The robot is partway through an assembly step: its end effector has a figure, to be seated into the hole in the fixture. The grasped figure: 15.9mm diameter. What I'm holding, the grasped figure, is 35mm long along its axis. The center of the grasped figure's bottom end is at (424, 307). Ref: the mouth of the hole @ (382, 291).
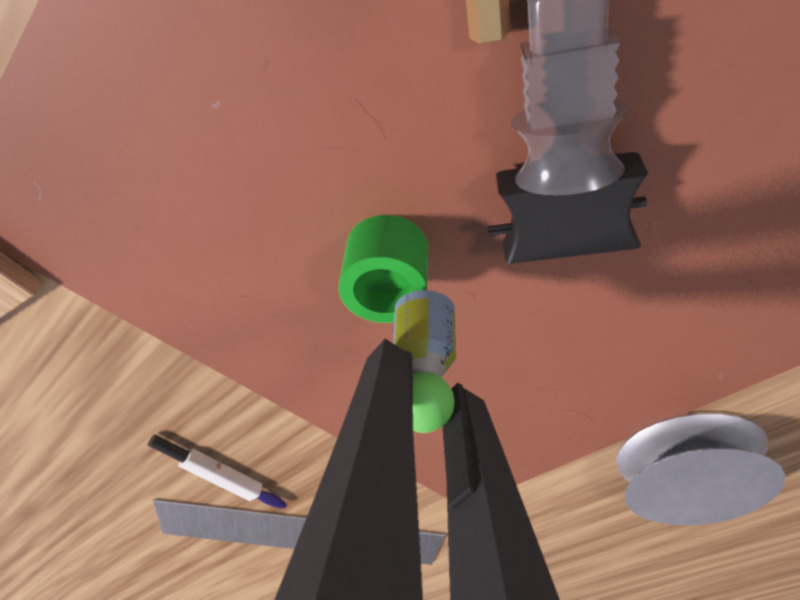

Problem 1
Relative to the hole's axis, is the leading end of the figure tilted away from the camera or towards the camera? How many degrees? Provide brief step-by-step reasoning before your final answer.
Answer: If it were straight, the figure would be seen about 44° from end-on
It's seen about 53° from end-on
Its tail end leans 53 - 44 = 9° away from the camera, so its leading end points towards the camera
Answer: Towards, 9°
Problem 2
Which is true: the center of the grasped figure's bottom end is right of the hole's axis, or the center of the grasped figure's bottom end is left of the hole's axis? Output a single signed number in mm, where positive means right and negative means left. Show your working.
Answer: Leading end at (424, 307), hole at (382, 291)
Gap along the axis ≈ 5.0 mm
Pushed straight in, it lands at (425, 294)
Its miss has a component of 42.7 px right
Scale that way ≈ 3.67 px/mm
Offset = 42.7 / 3.67 = 11.6 mm
Answer: 11.6
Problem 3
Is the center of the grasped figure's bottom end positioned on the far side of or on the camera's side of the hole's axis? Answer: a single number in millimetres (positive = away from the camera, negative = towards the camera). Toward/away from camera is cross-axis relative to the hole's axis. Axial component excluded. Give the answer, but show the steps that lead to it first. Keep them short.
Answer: Leading end at (424, 307), hole at (382, 291)
Gap along the axis ≈ 5.0 mm
Pushed straight in, it lands at (425, 294)
Its miss has a component of 0.1 px away from the camera
Scale that way ≈ 2.7 px/mm
Offset = 0.1 / 2.7 = 0.0 mm
Answer: 0.0
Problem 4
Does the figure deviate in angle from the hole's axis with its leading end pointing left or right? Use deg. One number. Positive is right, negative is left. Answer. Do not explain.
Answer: -1
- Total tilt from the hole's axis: 9°
